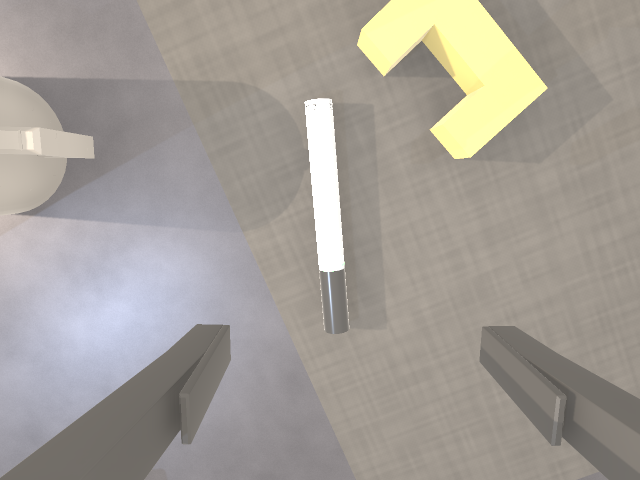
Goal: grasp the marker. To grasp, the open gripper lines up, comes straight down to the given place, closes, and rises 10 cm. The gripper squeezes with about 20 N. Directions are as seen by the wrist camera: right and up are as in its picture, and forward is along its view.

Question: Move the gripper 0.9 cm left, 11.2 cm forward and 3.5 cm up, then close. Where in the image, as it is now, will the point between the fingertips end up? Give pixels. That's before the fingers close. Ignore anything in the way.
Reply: [322, 232]

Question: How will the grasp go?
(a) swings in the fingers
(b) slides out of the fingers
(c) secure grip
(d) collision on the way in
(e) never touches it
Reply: e

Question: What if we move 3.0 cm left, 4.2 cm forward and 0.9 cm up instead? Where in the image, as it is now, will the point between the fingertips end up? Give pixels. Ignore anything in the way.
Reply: [273, 294]

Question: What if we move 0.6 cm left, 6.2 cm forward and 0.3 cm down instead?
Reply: [329, 313]

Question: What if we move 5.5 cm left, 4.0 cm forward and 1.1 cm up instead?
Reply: [210, 289]

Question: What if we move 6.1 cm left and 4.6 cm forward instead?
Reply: [199, 314]
